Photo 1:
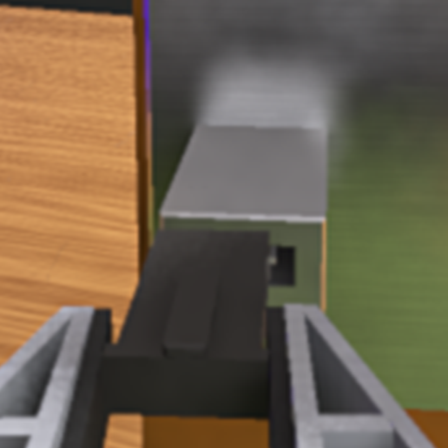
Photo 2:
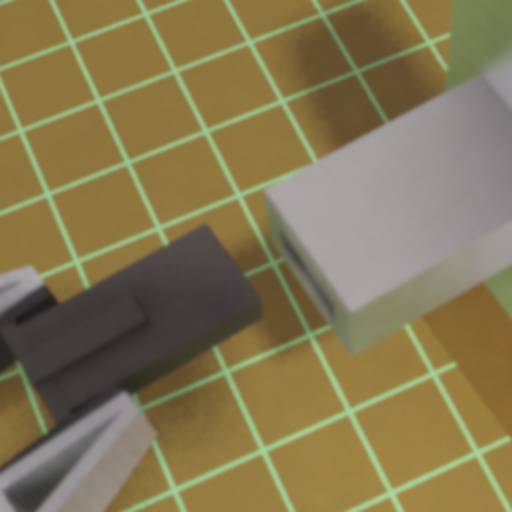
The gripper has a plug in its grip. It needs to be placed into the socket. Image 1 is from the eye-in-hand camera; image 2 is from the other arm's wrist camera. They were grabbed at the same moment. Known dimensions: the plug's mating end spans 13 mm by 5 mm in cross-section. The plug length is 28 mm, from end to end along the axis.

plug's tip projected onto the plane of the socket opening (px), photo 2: (293, 237)
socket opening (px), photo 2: (307, 275)
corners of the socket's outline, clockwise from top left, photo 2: (278, 226), (333, 304), (335, 323), (282, 247)
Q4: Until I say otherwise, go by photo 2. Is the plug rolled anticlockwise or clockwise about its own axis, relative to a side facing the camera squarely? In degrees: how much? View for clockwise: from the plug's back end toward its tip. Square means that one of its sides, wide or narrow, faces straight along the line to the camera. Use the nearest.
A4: anticlockwise, 28.0°
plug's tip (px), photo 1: (213, 249)
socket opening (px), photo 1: (242, 264)
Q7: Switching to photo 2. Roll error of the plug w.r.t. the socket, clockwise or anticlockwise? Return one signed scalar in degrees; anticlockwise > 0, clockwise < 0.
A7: 0.0
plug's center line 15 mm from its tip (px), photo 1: (200, 313)
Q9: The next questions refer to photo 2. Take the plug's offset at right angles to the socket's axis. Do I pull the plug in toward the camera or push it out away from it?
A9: Push it out away from the camera, 4.2 mm.
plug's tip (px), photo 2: (235, 269)
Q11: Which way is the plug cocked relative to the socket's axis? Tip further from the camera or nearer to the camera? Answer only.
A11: further
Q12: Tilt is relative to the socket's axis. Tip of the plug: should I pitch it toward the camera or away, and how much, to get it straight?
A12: Toward, 2.3°
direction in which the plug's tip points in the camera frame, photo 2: [0.83, -0.50, 0.25]
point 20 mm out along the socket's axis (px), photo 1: (224, 354)
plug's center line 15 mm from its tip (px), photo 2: (129, 330)
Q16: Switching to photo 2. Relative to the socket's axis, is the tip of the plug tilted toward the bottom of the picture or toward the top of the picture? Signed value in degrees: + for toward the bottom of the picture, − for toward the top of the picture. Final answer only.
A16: -0.9
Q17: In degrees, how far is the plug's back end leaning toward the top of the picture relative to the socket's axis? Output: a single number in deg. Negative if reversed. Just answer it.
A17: -0.9
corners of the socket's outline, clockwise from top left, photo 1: (188, 242), (295, 246), (295, 287), (189, 282)
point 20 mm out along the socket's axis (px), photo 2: (171, 351)
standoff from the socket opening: 8.5 mm
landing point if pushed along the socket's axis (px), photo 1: (221, 218)
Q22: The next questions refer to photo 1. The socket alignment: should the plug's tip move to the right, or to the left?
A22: right
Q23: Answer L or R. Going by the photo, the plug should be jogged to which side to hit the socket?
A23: R
